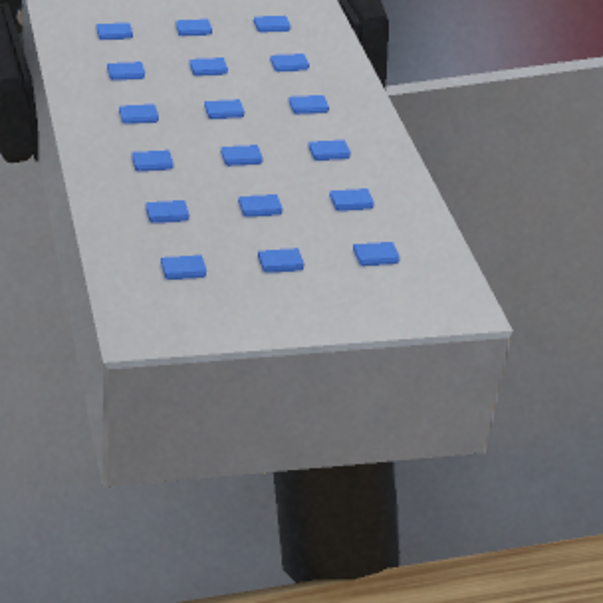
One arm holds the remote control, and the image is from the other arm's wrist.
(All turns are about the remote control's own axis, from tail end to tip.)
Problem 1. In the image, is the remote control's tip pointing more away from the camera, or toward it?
toward
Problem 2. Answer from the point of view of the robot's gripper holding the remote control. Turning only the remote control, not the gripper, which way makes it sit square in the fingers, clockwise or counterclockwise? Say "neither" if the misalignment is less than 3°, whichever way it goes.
clockwise
